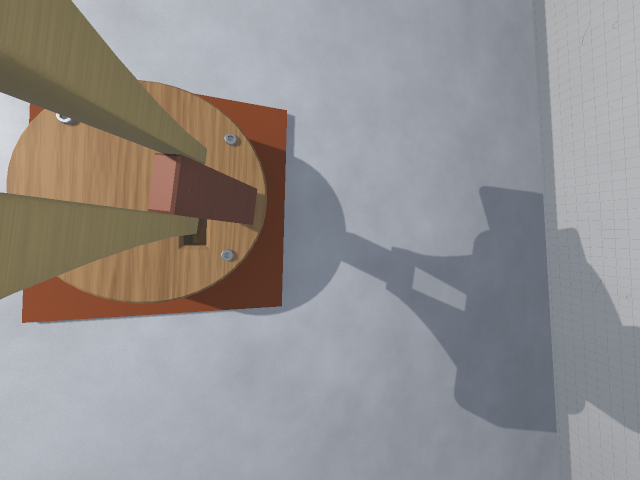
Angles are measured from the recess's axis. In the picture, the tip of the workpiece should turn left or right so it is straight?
left
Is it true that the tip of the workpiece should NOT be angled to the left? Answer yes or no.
no
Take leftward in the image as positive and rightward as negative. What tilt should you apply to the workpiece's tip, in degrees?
29.0°
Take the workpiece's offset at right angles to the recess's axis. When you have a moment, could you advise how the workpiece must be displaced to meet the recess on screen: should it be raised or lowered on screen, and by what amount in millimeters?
Lowered, 10 mm
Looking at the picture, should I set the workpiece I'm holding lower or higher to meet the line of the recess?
lower
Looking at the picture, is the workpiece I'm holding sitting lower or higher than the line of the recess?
higher
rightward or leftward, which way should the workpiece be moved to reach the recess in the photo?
leftward
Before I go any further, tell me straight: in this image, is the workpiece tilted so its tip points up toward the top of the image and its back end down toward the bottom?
No
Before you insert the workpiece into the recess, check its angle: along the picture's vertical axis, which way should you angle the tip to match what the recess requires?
Up
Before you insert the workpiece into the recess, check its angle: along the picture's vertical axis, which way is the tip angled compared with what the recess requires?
Down
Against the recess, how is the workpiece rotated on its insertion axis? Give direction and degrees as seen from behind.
Clockwise 5.5°
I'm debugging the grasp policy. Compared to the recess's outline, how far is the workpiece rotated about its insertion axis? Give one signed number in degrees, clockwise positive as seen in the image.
5.5°
